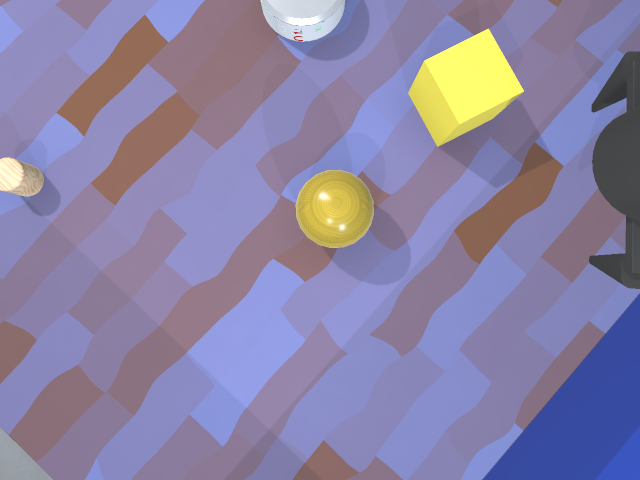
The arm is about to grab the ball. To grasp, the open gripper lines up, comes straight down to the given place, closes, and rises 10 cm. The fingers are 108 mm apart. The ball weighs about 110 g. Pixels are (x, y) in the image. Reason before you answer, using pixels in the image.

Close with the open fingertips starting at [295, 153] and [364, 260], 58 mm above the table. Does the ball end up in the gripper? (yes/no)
Way in: clear.
The fingers overlap it by 13 mm from their tips.
They meet a corner or a slope.
That's too steep for friction to hold.
Answer: no
